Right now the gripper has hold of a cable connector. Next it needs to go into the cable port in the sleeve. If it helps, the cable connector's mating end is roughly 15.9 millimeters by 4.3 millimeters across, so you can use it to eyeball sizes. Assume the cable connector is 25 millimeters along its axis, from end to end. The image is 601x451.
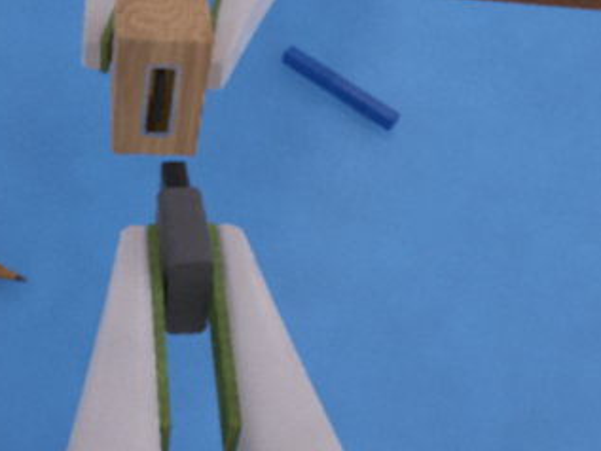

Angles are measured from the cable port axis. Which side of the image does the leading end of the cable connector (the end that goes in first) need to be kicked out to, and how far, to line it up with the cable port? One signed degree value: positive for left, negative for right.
-3°
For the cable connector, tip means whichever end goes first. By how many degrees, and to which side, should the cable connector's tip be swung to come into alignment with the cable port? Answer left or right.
3 degrees, right
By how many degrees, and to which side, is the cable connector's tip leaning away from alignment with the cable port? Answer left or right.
3 degrees, left
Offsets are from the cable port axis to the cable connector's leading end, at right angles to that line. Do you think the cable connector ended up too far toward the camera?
Yes
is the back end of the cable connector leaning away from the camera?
no
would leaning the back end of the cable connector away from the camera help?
yes
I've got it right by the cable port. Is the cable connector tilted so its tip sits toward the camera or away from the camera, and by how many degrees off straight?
Tip away from the camera, 2°
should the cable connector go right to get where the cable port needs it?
no
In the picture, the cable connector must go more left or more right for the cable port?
More left
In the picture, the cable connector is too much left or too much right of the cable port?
Too much right
